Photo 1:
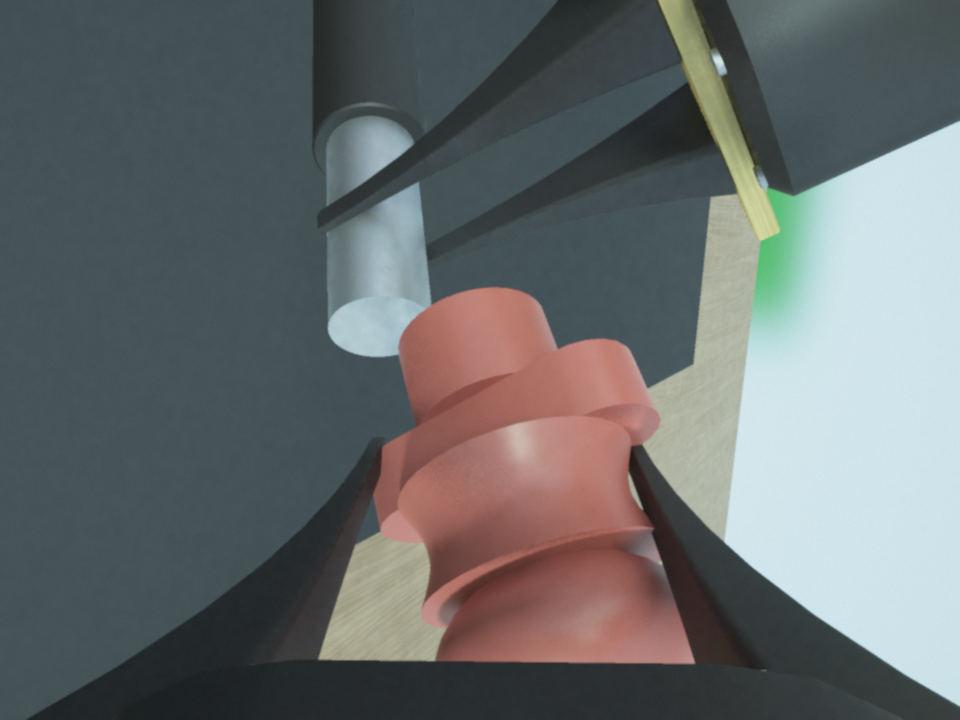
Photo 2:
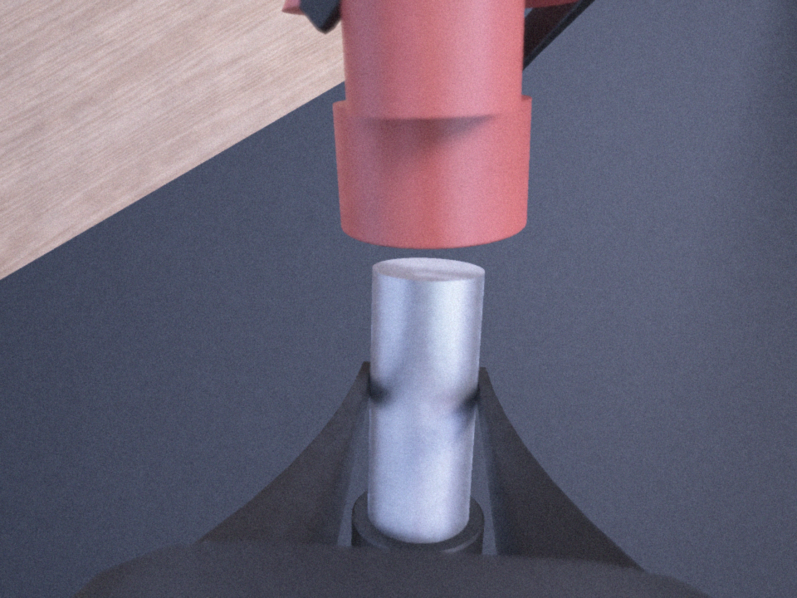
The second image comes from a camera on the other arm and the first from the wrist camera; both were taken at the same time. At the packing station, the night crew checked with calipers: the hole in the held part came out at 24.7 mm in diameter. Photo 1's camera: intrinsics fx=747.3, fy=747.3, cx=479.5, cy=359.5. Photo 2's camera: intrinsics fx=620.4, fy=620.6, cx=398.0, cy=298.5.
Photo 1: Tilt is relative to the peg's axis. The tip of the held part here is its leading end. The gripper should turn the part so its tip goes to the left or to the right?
So the tip goes to the right.
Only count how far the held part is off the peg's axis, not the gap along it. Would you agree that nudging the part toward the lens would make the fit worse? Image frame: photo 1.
Yes
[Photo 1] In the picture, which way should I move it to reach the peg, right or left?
left
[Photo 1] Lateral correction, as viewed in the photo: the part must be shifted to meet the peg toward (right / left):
Left
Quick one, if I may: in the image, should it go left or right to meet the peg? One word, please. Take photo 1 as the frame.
left
